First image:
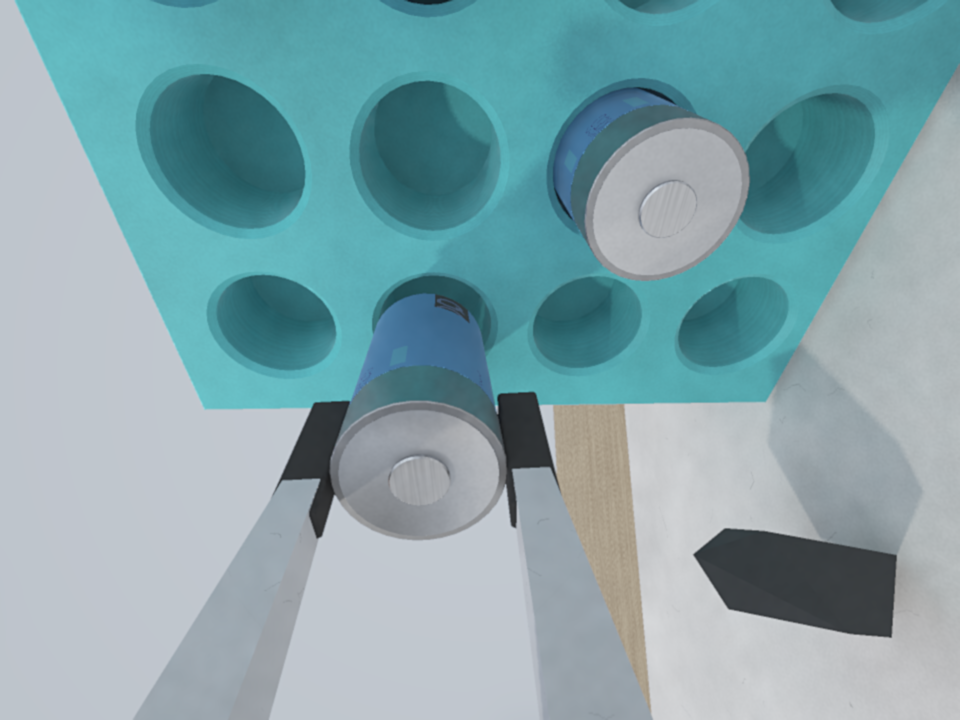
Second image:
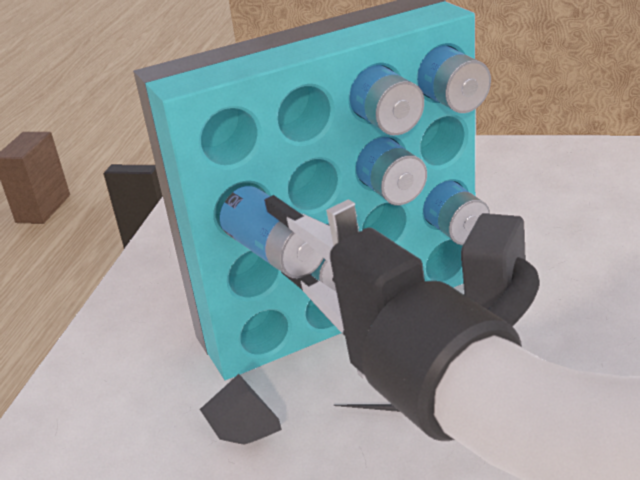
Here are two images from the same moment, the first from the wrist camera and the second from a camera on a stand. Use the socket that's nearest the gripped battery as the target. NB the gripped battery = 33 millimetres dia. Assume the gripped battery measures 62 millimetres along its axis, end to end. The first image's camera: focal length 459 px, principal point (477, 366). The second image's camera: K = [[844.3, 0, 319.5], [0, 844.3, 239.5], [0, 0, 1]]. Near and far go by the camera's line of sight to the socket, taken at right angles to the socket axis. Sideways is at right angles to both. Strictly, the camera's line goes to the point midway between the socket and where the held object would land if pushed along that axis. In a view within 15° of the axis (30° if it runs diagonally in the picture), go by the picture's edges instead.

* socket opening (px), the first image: (435, 329)
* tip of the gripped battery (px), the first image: (428, 345)
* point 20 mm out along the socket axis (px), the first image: (434, 369)
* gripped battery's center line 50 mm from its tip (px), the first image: (422, 442)
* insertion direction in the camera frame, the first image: [-0.05, -0.62, 0.78]
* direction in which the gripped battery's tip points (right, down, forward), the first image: [-0.07, -0.45, 0.89]
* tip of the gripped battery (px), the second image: (243, 211)
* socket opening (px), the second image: (243, 210)
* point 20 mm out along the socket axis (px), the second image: (256, 224)
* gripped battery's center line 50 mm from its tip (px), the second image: (292, 243)
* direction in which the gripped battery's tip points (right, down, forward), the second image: [-0.62, -0.38, 0.69]
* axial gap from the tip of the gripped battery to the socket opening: 5 mm
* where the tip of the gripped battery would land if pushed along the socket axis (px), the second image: (239, 208)
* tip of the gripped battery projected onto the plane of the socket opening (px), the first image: (428, 335)
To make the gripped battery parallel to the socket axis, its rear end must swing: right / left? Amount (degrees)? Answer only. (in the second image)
left, 10 degrees
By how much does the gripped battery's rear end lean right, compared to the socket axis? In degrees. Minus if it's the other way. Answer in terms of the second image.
+10
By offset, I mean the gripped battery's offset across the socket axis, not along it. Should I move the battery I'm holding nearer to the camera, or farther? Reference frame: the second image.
I should move it farther.
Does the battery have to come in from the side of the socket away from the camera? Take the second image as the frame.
No
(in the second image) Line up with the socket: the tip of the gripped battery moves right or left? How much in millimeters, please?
right, 1 mm
